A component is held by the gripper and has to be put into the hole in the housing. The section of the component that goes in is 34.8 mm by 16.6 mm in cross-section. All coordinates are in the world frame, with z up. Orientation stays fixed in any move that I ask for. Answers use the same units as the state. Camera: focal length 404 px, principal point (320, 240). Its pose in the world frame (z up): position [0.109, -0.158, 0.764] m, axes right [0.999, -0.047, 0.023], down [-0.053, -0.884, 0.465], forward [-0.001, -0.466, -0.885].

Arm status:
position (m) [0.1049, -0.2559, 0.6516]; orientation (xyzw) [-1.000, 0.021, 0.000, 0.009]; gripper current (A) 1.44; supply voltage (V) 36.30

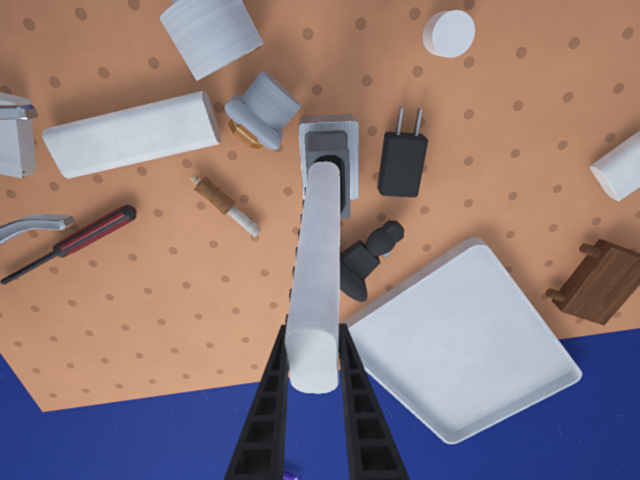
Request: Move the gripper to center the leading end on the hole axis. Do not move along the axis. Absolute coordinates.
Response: [0.1081, -0.2593, 0.6516]
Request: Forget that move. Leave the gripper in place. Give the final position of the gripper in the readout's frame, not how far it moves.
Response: [0.1049, -0.2559, 0.6516]
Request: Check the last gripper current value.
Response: 1.44 A
